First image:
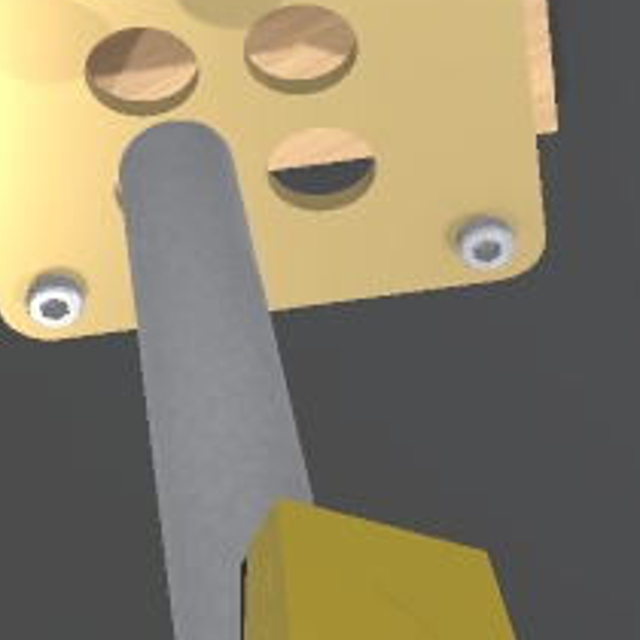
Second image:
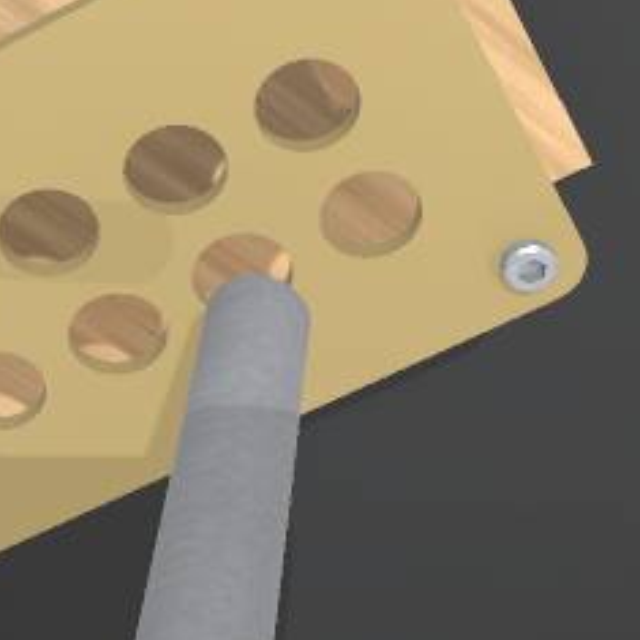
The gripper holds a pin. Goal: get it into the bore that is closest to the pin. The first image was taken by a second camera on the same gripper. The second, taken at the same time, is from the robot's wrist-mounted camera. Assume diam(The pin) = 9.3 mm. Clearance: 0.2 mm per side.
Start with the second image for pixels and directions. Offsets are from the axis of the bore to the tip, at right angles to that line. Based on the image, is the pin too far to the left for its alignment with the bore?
No

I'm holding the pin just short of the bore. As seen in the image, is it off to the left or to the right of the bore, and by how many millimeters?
To the right, 0.7 mm

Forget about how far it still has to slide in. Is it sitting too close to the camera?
Yes

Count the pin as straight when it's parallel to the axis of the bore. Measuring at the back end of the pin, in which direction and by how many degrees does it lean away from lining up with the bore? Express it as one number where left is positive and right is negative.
+11.6°

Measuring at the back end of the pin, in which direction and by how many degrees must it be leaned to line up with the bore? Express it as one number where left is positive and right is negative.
-11.6°

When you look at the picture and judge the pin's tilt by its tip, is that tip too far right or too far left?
The tip is too far right.

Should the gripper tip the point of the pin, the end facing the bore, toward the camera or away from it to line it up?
Toward the camera
